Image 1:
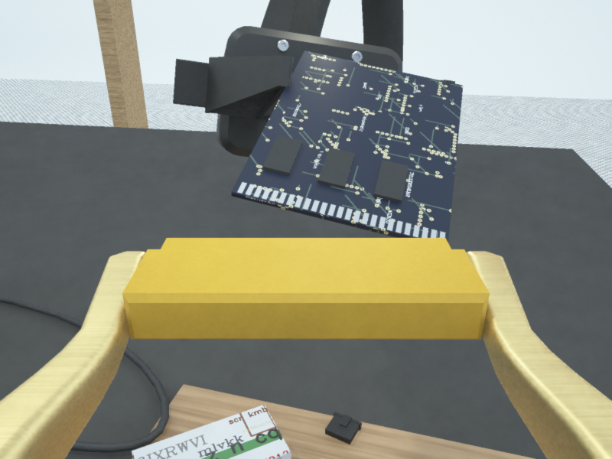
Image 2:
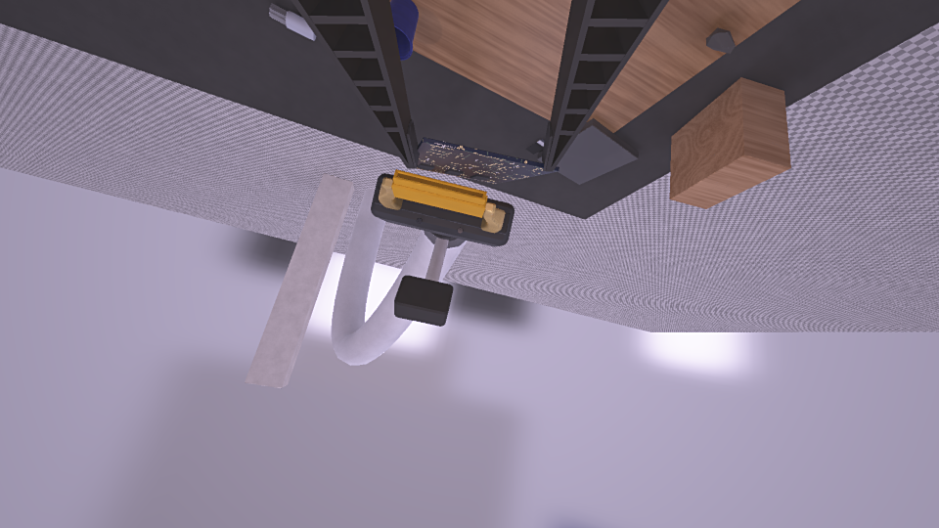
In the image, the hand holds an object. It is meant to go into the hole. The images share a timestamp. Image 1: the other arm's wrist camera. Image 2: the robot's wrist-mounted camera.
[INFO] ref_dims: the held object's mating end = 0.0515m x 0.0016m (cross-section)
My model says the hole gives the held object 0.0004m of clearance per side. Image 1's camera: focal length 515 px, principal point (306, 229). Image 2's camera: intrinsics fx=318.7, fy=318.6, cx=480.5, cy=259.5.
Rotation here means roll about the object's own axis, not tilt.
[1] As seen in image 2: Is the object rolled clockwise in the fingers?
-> Yes
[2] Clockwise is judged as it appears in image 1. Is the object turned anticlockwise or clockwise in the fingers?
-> Anticlockwise
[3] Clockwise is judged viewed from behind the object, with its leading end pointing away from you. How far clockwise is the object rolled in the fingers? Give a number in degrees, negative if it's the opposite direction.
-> 7.2
